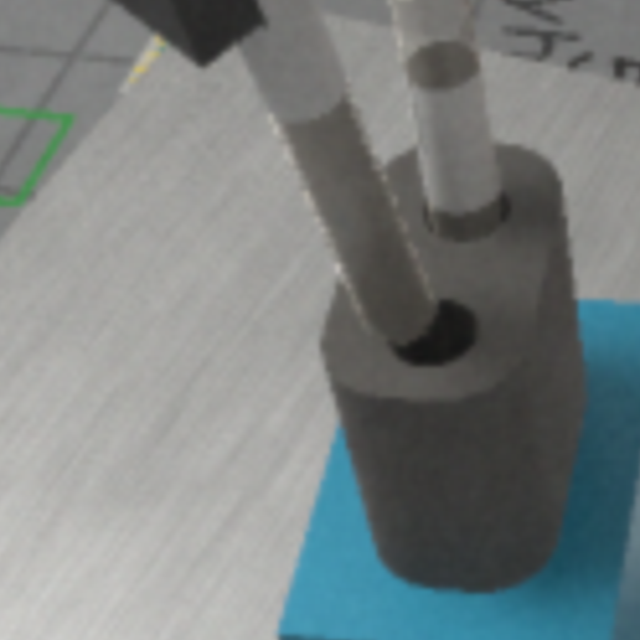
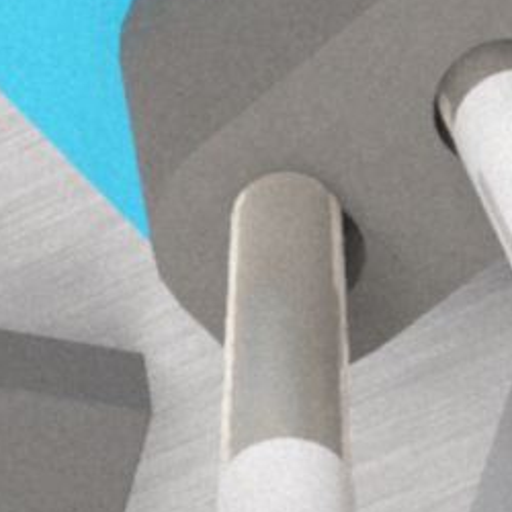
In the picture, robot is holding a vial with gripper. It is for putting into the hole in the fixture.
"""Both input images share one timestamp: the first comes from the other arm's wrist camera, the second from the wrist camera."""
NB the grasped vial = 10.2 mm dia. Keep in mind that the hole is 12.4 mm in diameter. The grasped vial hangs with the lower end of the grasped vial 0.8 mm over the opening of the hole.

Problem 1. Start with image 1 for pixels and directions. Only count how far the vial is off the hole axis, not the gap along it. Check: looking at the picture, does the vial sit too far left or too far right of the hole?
Too far left
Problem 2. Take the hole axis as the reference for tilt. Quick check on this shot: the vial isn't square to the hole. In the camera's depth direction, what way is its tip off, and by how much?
Away from the camera, 4°
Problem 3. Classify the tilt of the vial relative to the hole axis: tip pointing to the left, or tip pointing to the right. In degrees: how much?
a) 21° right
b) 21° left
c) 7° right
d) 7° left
c
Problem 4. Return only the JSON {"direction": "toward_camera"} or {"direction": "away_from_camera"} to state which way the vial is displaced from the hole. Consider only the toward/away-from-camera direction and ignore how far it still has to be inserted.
{"direction": "away_from_camera"}
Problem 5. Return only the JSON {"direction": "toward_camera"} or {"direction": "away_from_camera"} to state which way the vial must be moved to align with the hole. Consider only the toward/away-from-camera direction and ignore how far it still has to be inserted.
{"direction": "toward_camera"}
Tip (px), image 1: (400, 316)
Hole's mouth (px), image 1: (432, 332)
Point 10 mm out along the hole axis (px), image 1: (422, 280)
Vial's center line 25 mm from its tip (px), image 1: (349, 196)
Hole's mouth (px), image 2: (301, 258)
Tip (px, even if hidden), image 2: (286, 217)
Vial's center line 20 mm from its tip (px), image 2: (286, 327)
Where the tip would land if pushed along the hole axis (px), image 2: (285, 213)
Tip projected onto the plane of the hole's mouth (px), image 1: (401, 320)
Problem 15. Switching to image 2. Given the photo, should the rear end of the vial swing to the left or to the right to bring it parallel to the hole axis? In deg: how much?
8° right
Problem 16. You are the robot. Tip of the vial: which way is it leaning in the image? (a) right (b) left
a
